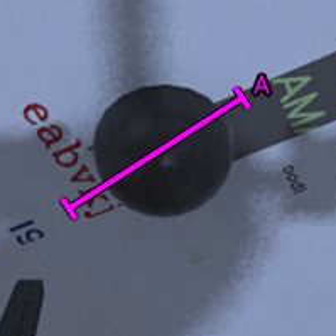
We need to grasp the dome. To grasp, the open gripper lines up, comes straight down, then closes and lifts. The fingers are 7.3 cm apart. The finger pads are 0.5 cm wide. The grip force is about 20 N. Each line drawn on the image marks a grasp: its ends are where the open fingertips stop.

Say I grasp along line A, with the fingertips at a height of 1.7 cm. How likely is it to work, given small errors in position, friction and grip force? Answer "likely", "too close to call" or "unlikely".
unlikely
